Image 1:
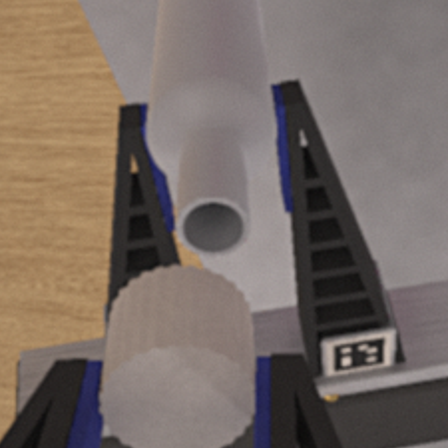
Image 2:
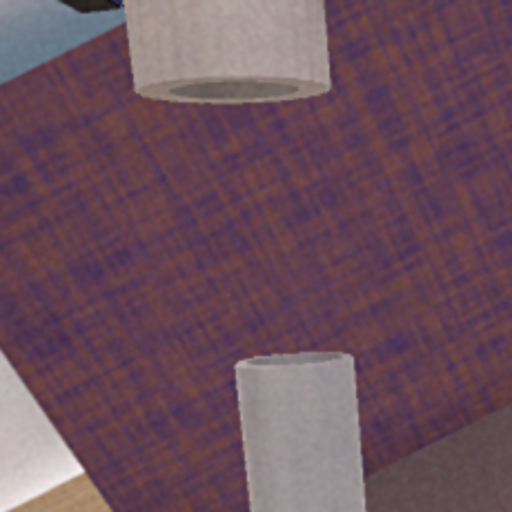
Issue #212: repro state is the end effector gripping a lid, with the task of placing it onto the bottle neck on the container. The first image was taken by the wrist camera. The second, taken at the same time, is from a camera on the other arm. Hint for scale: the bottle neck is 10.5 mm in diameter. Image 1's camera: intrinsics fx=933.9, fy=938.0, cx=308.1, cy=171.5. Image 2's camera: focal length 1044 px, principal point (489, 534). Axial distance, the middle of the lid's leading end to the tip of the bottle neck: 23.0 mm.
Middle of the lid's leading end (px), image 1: (181, 321)
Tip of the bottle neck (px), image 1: (213, 227)
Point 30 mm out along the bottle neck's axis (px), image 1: (215, 381)
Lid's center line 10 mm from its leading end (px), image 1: (179, 382)
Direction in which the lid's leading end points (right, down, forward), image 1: [-0.10, -0.53, 0.84]
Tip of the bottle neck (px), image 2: (294, 359)
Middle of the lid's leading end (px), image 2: (234, 90)
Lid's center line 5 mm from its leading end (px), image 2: (228, 28)
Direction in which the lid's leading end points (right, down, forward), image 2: [0.04, 0.96, 0.27]
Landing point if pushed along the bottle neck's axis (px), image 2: (262, 356)
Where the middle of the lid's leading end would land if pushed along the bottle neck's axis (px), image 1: (184, 210)
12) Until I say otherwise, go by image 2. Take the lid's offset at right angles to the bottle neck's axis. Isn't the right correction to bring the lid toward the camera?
Yes
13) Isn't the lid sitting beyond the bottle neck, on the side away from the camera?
Yes
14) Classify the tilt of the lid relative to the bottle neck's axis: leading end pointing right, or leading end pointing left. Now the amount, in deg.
0 degrees
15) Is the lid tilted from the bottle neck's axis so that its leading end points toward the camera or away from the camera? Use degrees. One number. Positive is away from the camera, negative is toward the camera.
0
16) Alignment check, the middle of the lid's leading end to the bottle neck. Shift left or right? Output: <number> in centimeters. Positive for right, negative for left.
+0.29
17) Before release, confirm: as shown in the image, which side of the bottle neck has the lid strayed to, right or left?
Left
